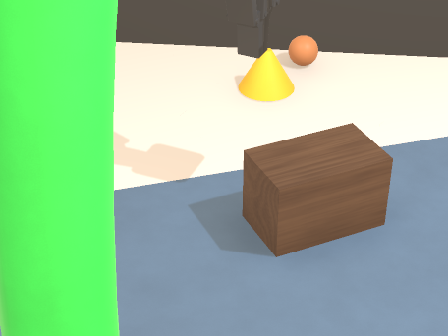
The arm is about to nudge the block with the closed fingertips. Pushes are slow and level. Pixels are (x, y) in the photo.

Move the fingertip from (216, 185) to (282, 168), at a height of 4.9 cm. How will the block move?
It slides, and turns clockwise by about 15° (seen from above).
